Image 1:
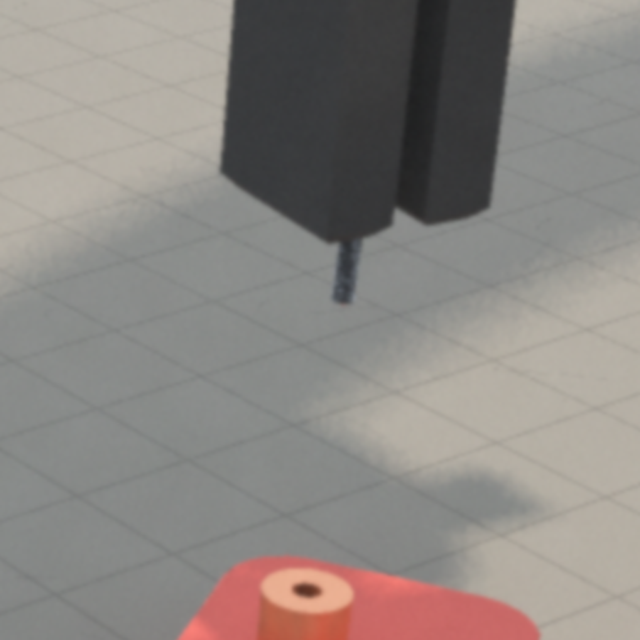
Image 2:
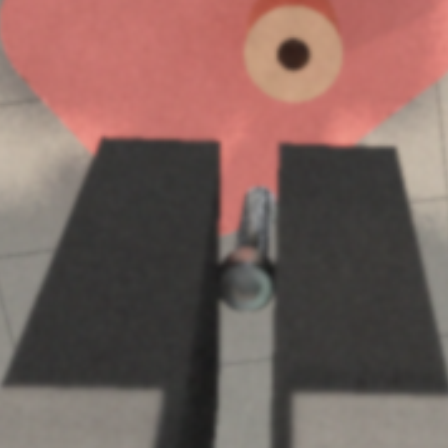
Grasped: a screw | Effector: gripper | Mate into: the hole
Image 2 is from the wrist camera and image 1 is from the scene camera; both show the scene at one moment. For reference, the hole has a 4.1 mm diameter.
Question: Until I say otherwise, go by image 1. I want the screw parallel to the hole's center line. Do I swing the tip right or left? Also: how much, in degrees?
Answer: Right, 1.9°
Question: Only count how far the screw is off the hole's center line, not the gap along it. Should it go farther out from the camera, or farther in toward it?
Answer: Farther in toward the camera, 4.5 mm.
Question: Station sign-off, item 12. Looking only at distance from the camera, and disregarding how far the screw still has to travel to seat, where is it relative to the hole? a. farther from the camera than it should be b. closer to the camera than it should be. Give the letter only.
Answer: a
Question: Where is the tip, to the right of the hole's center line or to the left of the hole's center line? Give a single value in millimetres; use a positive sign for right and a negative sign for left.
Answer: 0.7
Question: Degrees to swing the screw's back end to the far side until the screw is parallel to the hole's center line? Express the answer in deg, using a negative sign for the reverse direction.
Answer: -1.3
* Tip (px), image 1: [342, 300]
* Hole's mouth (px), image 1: [307, 590]
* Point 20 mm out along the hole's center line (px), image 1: [320, 455]
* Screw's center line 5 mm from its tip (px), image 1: [347, 264]
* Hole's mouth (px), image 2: [293, 54]
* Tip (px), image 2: [259, 200]
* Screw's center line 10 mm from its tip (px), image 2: [253, 241]
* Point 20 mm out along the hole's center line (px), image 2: [294, 104]
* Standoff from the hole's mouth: 40.0 mm
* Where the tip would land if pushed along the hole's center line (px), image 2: [266, 79]
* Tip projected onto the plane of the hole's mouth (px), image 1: [314, 574]
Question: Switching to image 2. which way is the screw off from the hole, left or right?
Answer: left
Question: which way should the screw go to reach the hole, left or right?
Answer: right
